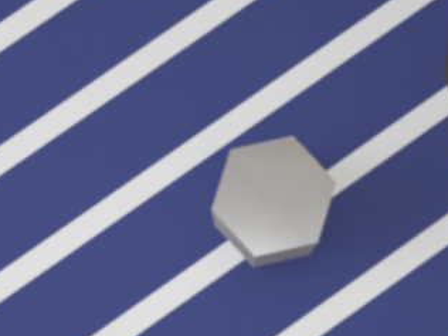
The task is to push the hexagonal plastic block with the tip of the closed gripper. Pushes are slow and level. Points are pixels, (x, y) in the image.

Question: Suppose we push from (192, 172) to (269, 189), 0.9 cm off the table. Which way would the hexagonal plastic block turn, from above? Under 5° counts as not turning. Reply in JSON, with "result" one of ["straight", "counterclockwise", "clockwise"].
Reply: {"result": "clockwise"}
